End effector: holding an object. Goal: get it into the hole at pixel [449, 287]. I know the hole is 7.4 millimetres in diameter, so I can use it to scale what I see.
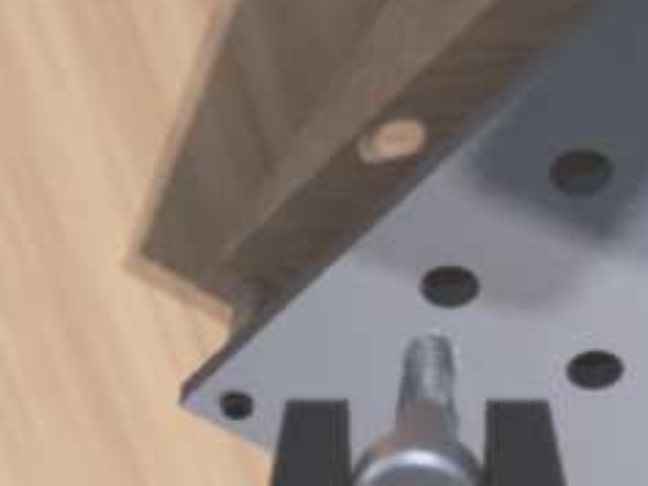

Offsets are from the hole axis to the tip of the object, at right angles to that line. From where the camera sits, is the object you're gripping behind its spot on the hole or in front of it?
In front

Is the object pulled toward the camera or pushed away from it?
pulled

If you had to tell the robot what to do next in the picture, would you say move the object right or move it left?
I'd say move it right.

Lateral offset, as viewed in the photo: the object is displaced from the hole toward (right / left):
Left

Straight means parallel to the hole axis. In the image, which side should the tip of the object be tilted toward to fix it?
Left

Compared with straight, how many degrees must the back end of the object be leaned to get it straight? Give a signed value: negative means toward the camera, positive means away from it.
+28°
